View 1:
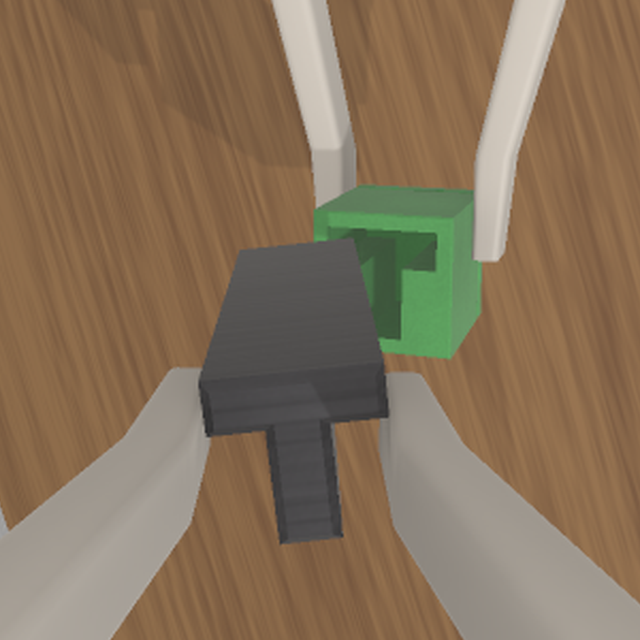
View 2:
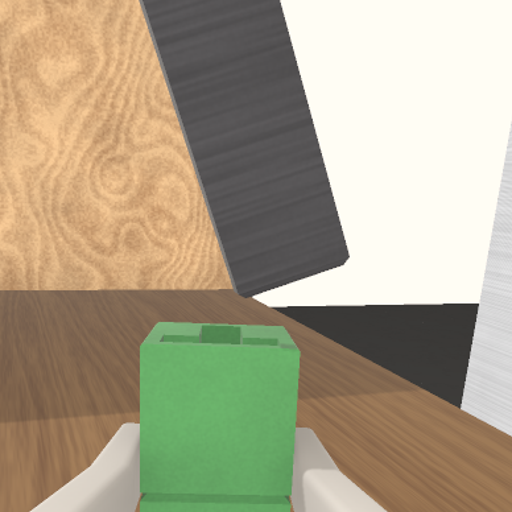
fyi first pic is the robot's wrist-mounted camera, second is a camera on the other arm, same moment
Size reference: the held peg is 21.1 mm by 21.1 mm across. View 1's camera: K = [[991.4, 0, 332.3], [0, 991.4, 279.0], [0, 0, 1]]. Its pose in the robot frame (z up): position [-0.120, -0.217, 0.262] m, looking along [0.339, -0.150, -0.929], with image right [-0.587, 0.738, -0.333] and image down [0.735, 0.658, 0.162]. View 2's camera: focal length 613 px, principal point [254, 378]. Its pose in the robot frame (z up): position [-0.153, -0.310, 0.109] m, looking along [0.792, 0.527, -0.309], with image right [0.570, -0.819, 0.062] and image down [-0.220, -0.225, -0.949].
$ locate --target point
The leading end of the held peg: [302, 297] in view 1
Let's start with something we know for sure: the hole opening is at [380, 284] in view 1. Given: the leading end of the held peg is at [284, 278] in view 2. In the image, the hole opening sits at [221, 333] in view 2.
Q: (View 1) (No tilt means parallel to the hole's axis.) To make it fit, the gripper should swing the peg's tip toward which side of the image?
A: Right

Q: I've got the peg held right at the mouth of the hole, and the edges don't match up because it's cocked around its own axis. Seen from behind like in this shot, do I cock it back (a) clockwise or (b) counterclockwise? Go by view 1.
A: a

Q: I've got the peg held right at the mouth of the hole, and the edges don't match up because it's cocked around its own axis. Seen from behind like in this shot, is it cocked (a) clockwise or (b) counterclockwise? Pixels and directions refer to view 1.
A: b
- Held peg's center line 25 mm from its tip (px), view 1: [302, 334]
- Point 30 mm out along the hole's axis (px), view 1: [331, 329]
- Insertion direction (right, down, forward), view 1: [0.32, -0.24, 0.92]
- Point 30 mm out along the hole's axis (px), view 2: [226, 174]
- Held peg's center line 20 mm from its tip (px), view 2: [253, 175]
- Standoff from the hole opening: 11 mm
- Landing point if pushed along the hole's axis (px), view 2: [281, 335]
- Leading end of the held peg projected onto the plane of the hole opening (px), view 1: [322, 282]
